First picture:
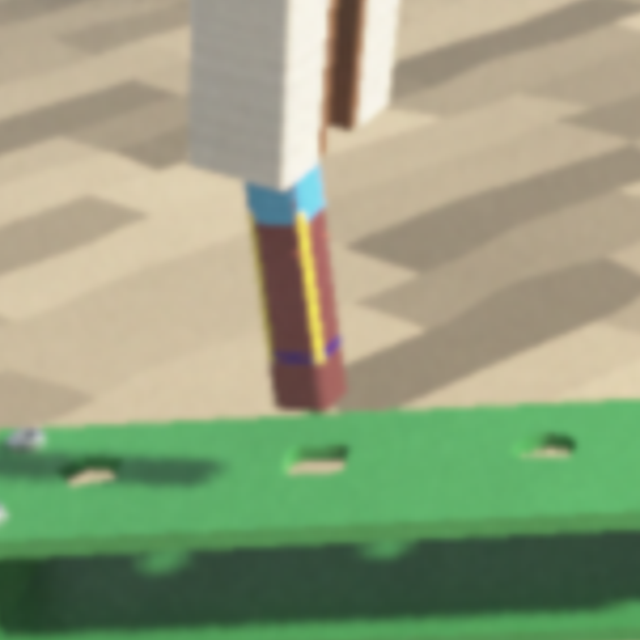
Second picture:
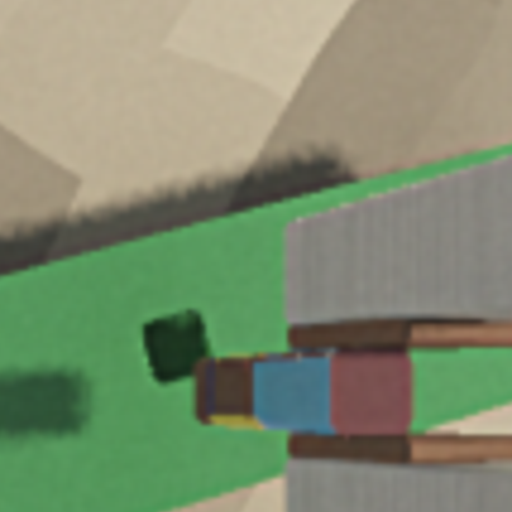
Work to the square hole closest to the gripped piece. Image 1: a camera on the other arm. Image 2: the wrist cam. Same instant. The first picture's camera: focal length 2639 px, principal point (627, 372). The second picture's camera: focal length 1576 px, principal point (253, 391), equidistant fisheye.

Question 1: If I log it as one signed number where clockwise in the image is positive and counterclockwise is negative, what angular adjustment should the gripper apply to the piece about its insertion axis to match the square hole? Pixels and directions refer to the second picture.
-16°
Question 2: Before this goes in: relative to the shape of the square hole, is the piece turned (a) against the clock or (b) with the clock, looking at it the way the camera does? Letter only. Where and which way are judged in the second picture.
b
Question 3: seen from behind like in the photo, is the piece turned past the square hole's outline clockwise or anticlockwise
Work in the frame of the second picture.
clockwise
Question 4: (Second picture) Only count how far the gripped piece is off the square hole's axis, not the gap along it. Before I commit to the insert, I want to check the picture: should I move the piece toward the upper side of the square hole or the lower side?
Move it toward the upper side in the picture.
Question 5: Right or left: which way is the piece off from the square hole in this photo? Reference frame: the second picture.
It's off to the right.
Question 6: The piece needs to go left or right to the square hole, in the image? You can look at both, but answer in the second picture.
Left
